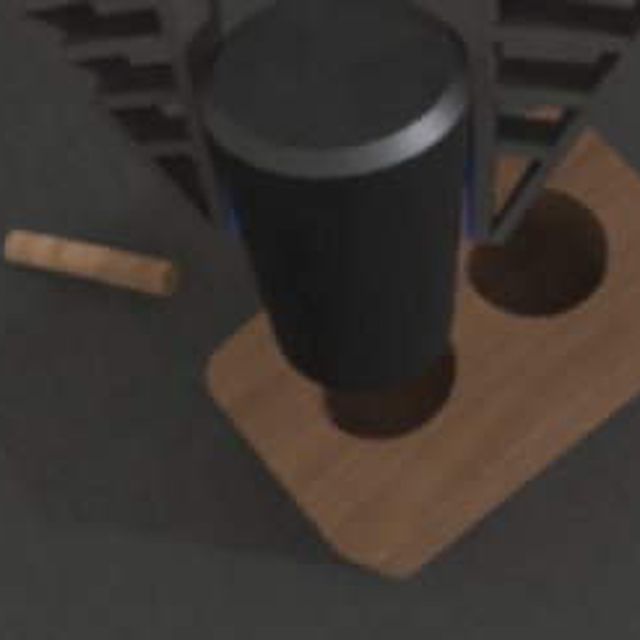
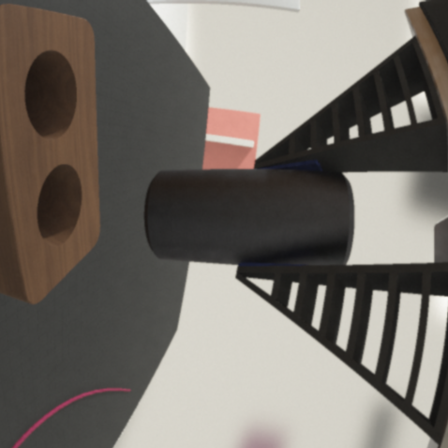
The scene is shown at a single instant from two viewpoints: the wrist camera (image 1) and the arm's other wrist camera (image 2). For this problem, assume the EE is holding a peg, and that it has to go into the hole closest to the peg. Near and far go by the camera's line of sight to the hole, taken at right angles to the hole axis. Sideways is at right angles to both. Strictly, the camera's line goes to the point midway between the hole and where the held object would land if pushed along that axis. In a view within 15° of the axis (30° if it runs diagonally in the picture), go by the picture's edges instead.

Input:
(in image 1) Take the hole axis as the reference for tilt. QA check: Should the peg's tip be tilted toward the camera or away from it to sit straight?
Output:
The tip should be tilted 4.2° away from the camera.
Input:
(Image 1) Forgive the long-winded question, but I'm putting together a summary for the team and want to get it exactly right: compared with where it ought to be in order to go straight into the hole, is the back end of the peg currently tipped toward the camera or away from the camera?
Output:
Away
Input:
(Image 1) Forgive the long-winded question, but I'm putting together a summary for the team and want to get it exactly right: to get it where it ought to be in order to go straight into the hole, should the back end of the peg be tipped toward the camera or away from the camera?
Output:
Toward
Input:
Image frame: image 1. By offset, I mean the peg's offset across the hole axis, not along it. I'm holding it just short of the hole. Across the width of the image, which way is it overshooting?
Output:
To the right.
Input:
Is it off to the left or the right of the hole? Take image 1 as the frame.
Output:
right
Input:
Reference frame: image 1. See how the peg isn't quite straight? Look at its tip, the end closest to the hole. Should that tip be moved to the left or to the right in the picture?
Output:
Right
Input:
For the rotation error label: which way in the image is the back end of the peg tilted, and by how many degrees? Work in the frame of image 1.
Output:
Right, 9.4°
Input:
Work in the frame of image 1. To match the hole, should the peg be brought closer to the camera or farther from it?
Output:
Farther
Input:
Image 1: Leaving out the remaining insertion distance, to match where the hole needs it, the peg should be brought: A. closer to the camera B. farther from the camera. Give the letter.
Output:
B
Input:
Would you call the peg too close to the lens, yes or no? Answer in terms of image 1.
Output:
Yes
